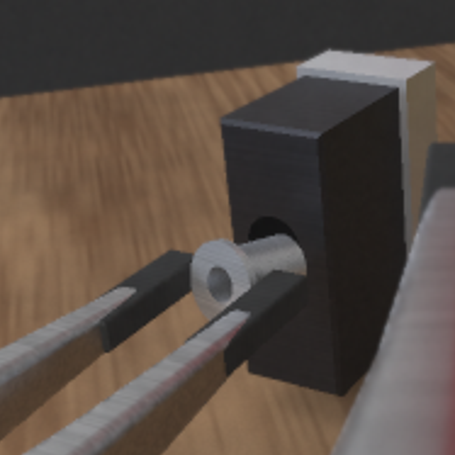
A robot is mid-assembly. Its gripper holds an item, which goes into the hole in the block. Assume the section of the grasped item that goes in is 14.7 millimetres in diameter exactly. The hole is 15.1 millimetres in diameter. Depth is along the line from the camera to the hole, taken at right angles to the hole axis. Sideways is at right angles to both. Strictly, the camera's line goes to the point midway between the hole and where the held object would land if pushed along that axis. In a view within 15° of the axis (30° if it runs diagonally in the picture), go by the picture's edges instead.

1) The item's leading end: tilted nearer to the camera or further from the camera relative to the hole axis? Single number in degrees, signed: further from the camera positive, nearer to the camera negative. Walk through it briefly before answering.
Leading end at [284, 264]
10 mm back along its center line: [252, 274]
If it were straight, that would be at [259, 284]
The difference has a component of 1.2 px further from the camera
At about 3.17 px/mm, that's 1.2 / 3.17 = 0.4 mm
Its tail end leans asin(0.4 / 10) = 2° that way, so its leading end points nearer to the camera
Answer: -2
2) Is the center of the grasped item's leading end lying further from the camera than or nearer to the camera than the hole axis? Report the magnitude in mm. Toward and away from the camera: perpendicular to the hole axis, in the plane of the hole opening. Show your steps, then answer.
Leading end at [284, 264], hole at [274, 244]
Gap along the axis ≈ 8.9 mm
Pushed straight in, it lands at [304, 248]
Its miss has a component of 21.7 px nearer to the camera
Scale that way ≈ 3.03 px/mm
Offset = 21.7 / 3.03 = 7.2 mm
Answer: 7.2 mm nearer
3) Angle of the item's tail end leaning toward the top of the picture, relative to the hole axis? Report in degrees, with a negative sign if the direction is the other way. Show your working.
Leading end at [284, 264]
10 mm back along its center line: [252, 274]
If it were straight, that would be at [259, 284]
The difference has a component of 11.7 px toward the top of the picture
At about 4.36 px/mm, that's 11.7 / 4.36 = 2.7 mm
Its tail end leans asin(2.7 / 10) = 16° that way, so its leading end points toward the bottom of the picture
Answer: 16
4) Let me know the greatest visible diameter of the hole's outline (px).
61
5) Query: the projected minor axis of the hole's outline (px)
45
